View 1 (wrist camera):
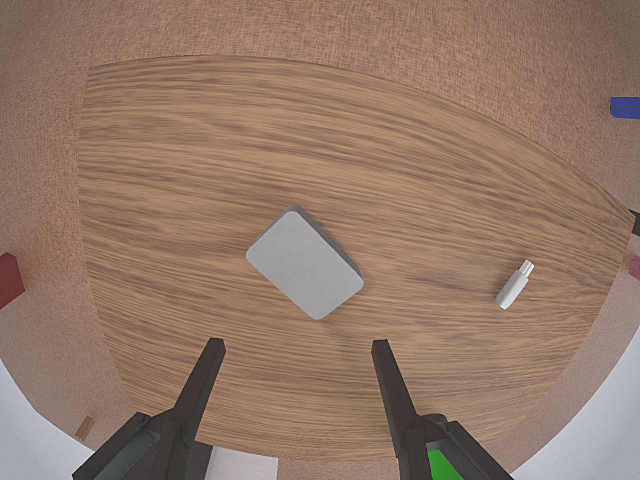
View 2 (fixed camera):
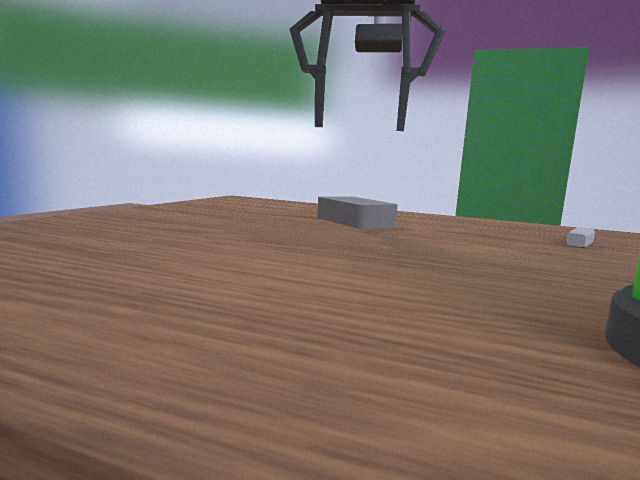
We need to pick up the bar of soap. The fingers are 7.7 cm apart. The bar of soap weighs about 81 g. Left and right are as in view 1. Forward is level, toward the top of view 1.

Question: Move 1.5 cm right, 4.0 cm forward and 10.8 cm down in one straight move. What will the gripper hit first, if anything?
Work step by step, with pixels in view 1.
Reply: Path of the gripper's tip: (296, 348) to (321, 217)
Height above the table: 9.9 cm to -0.9 cm
After 8.2 cm, a finger hits the bar of soap at (263, 251).
Answer: The bar of soap
